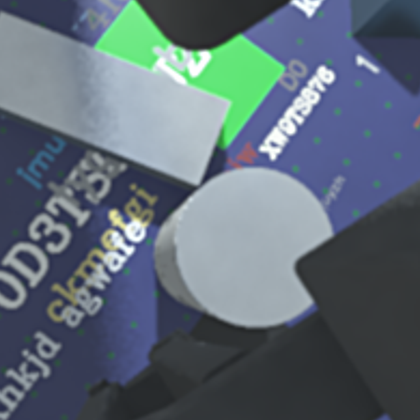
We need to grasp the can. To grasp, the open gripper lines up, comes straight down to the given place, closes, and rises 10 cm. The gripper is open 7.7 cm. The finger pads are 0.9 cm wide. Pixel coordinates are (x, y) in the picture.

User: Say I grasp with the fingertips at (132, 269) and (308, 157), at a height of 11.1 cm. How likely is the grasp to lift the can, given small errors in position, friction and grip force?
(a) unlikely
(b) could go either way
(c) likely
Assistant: b
